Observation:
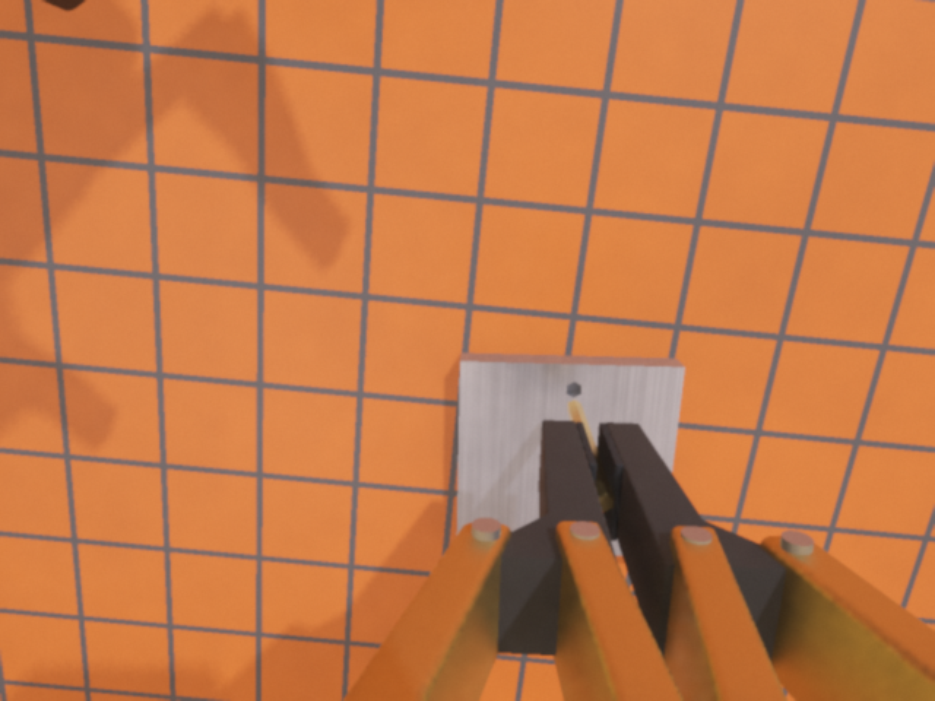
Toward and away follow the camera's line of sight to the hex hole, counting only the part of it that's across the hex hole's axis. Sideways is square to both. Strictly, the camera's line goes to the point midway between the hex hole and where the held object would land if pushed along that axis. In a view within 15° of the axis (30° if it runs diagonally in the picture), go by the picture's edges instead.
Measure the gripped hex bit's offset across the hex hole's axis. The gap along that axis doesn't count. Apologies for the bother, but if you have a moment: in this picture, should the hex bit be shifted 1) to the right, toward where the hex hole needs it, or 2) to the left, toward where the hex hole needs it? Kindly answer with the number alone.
1

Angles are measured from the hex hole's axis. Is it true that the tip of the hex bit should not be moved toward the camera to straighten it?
No
